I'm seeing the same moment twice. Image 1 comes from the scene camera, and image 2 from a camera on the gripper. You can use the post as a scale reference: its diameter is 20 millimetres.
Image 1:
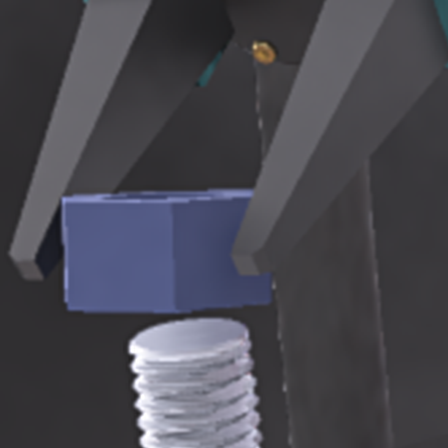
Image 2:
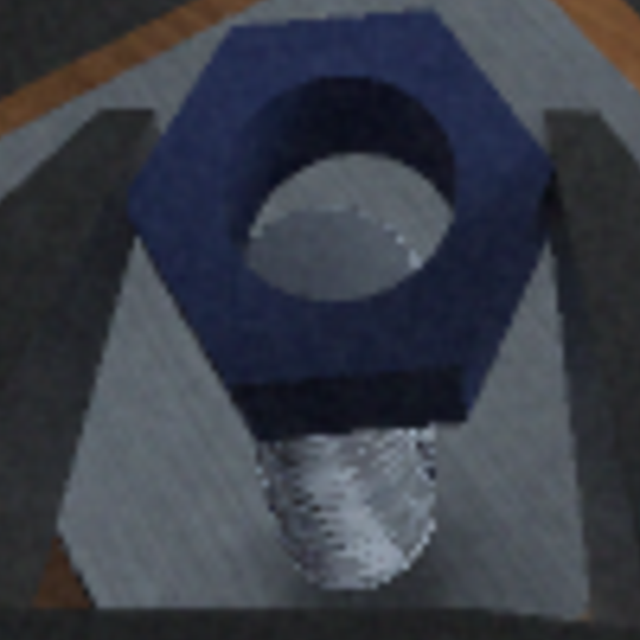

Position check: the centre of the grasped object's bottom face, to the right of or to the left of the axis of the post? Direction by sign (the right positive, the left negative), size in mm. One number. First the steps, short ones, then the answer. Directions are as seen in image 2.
Leading end at (353,255), post at (322,289)
Gap along the axis ≈ 5.6 mm
Pushed straight on, it lands at (357,286)
Its miss has a component of 34.8 px to the right
Scale that way ≈ 10.46 px/mm
Offset = 34.8 / 10.46 = 3.3 mm
=> 3.3
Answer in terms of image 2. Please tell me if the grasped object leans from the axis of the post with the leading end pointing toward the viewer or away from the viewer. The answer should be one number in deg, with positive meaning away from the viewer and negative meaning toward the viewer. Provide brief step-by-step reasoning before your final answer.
If it were straight, the grasped object would be seen about 31° from end-on
It's seen about 21° from end-on
Its top leans 31 - 21 = 10° toward the viewer, so its leading end points away from the viewer
=> 10
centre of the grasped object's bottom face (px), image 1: (166,301)
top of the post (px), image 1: (188,334)
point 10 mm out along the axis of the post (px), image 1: (181,274)
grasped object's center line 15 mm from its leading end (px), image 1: (163,208)
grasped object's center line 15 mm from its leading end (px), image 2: (340,192)
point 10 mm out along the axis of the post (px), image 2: (313,233)
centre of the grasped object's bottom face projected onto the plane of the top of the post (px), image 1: (170,334)
